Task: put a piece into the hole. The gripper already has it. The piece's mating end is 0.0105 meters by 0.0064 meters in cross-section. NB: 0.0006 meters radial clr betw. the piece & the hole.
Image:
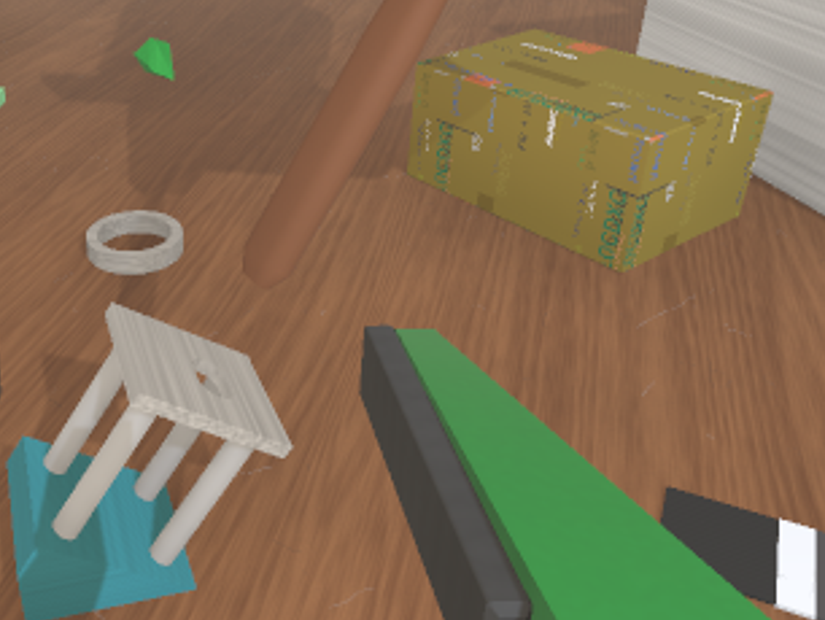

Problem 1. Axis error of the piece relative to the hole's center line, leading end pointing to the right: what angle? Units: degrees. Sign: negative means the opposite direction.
4
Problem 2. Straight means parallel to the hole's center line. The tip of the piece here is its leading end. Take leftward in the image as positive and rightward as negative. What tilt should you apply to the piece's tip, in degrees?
4°
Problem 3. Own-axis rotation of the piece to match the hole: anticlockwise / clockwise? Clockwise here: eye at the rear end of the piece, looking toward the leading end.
Clockwise
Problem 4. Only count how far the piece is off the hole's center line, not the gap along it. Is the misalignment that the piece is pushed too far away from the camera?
No
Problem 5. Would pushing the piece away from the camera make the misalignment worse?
No
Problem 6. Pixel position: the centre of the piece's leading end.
(256, 279)
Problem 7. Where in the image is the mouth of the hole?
(212, 378)
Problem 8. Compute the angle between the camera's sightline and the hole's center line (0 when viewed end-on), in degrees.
66
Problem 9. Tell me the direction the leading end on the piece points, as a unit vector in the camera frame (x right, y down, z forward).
[-0.45, 0.85, 0.28]
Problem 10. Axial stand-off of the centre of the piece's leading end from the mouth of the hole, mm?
22 mm
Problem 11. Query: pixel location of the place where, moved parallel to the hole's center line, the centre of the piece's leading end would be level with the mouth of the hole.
(189, 379)
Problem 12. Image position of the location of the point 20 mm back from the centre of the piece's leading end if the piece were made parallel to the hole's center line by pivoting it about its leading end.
(321, 181)
